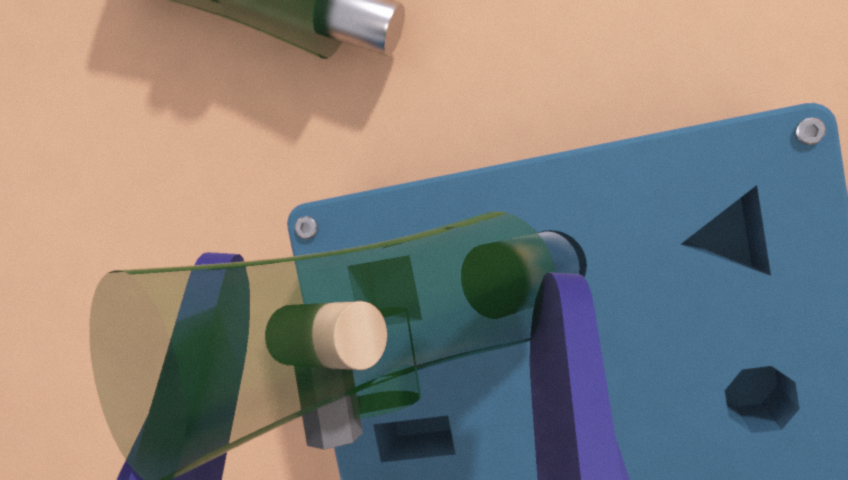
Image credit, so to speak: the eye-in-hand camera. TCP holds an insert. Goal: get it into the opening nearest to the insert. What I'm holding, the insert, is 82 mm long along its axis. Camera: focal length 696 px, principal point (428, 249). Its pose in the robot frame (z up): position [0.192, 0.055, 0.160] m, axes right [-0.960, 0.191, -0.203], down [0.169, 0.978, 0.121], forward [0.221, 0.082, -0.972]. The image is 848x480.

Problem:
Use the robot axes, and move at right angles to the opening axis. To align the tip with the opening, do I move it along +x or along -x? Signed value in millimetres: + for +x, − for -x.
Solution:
0.9
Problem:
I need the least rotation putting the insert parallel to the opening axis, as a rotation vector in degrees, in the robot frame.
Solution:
[-3, -32, 0]
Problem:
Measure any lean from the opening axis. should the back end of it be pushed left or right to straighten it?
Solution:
right
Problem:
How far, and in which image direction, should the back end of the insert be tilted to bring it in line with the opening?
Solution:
32° to the right
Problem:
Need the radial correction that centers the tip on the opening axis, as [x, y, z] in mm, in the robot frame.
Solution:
[0.9, 1.8, 0.0]
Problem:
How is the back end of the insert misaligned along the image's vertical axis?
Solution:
Tilted down
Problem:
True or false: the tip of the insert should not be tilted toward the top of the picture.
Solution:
True
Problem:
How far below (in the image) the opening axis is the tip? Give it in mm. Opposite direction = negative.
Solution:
-2.0
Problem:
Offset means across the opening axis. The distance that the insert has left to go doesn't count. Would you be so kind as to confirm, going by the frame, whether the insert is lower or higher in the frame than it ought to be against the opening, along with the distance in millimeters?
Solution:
Higher, 2.0 mm
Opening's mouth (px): (550, 265)
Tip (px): (551, 265)
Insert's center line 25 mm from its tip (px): (466, 287)
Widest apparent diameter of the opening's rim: 72 px
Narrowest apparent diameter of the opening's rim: 70 px
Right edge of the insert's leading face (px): (579, 269)
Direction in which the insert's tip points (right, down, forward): [0.69, -0.14, 0.71]
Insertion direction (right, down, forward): [0.20, -0.12, 0.97]
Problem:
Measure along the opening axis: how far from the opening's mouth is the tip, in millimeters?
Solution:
Hard to tell when looking along the axis: about 0 to 15 mm. A look from the side would help.
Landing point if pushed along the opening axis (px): (552, 256)
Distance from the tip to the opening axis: 2.0 mm
